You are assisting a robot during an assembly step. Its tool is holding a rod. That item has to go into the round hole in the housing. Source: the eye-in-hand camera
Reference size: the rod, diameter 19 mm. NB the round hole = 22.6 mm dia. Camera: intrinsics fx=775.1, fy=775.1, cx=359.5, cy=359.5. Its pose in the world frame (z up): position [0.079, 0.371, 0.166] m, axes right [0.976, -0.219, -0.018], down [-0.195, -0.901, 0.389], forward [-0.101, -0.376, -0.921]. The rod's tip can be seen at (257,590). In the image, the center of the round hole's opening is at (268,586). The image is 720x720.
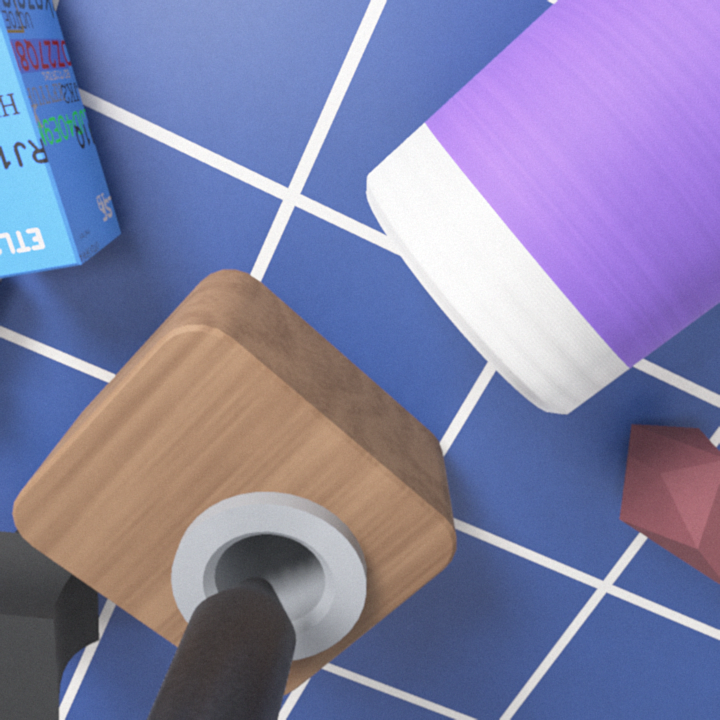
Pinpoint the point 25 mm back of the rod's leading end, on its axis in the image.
(222,696)
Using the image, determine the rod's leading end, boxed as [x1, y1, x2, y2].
[240, 576, 274, 604]
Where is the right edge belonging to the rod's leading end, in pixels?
(274,594)
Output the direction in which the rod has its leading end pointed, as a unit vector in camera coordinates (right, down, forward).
[0.10, -0.40, 0.91]
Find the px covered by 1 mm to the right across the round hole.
5.0
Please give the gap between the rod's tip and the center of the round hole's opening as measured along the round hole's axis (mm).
8.5 mm
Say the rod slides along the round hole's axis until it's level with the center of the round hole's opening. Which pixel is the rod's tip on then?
(263,562)
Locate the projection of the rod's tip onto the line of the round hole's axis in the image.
(263,616)
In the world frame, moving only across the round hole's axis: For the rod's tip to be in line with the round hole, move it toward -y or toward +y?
-y
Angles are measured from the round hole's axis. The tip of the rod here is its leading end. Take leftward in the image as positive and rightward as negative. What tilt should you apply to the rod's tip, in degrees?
4.6°
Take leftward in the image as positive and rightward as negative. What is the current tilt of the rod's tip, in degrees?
-4.6°
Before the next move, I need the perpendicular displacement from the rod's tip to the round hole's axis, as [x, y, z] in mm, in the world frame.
[-0.5, -6.0, 0.0]
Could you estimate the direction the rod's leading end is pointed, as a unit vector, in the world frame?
[0.08, -0.01, -1.00]
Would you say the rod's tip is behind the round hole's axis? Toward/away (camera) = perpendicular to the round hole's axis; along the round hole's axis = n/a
no
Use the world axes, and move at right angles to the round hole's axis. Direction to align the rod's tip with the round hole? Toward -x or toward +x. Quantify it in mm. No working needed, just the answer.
-x, 0.5 mm
